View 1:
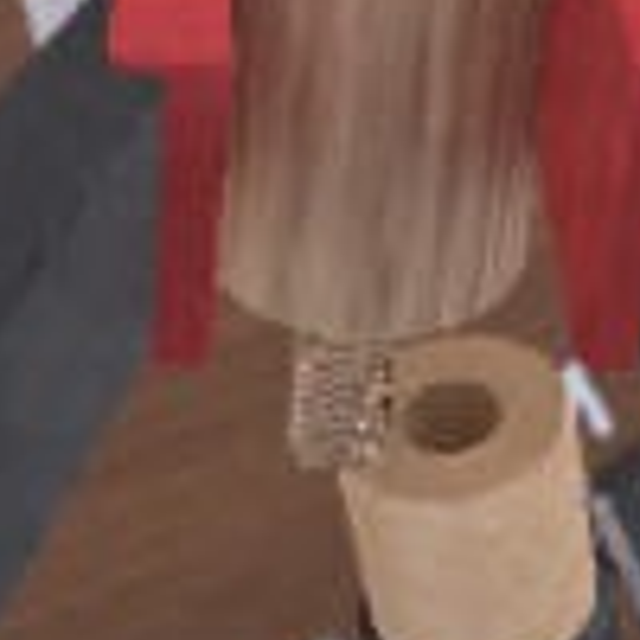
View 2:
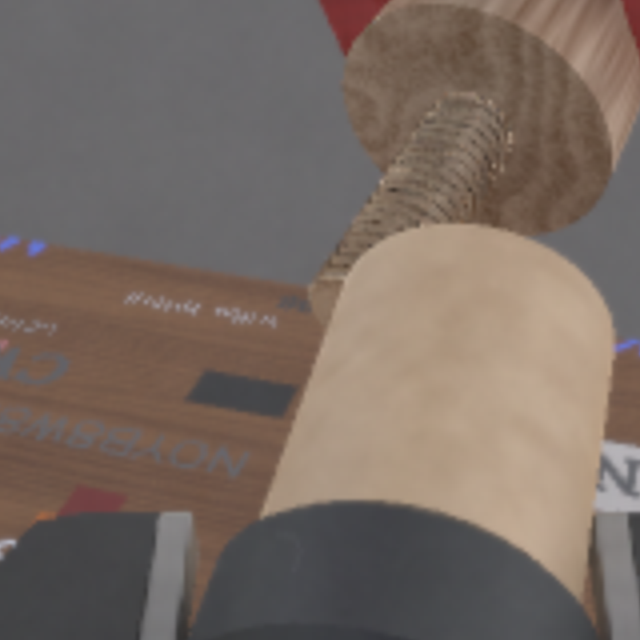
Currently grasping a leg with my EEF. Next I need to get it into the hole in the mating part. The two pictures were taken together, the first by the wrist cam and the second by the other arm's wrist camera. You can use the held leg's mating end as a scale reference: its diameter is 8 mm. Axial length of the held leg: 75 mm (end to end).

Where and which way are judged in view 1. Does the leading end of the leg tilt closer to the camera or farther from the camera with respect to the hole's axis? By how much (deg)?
farther, 1°

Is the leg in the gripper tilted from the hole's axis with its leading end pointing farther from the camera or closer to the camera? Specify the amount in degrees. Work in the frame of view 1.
farther, 1°

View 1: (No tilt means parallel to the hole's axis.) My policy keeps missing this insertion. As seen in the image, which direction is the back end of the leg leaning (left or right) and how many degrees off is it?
Right, 14 degrees

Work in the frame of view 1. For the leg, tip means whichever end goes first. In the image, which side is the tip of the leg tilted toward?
Left

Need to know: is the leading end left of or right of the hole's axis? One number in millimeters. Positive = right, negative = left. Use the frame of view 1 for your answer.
-10

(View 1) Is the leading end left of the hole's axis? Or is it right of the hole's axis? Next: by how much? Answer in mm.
left, 10 mm

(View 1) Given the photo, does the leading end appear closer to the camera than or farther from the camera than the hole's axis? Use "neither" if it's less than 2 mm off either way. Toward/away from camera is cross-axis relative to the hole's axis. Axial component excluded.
neither
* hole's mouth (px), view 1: [450, 416]
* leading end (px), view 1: [335, 440]
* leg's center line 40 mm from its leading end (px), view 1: [380, 50]
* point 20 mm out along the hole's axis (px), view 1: [417, 240]
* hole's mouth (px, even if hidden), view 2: [475, 326]
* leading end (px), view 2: [352, 315]
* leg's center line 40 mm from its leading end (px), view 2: [542, 17]
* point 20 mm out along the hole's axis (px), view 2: [515, 159]
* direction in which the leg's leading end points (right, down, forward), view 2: [-0.43, 0.65, -0.63]
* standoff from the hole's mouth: 1 mm
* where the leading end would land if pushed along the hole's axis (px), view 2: [349, 324]
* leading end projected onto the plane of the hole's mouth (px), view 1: [337, 448]

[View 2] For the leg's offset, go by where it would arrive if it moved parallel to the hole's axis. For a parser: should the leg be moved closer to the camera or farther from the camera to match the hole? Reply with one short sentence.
It should be moved closer to the camera.

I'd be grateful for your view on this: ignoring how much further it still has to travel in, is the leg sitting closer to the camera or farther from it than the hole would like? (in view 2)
farther

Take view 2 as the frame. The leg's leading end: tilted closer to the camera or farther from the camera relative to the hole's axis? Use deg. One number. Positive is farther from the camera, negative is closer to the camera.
7

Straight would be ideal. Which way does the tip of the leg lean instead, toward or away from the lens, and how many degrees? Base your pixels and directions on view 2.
Away from the lens, 7°
